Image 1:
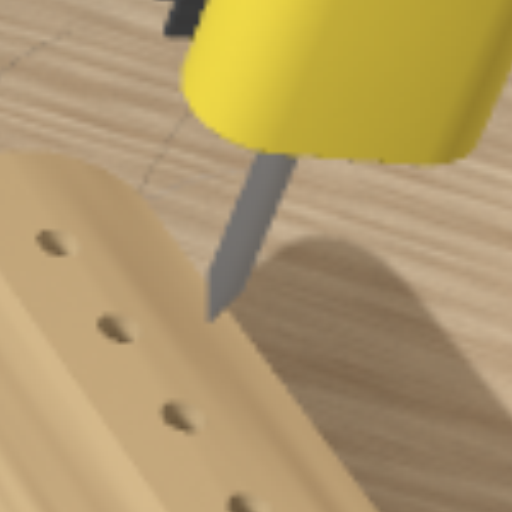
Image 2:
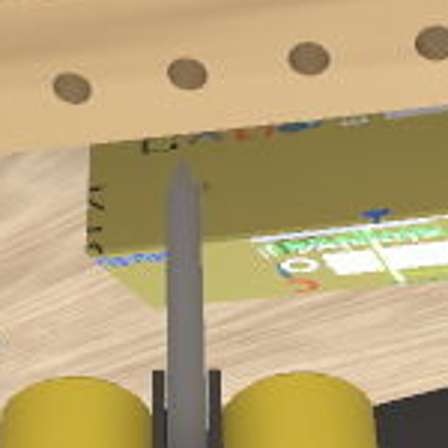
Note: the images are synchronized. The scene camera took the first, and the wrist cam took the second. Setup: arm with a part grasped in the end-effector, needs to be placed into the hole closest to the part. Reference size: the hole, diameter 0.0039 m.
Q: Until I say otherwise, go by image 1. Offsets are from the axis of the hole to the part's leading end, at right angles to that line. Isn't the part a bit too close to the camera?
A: Yes
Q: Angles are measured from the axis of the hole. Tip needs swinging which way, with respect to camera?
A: Toward the camera.
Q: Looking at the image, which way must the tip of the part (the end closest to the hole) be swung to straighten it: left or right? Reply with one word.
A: right
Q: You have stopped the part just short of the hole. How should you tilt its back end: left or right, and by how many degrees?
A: Left, 3°
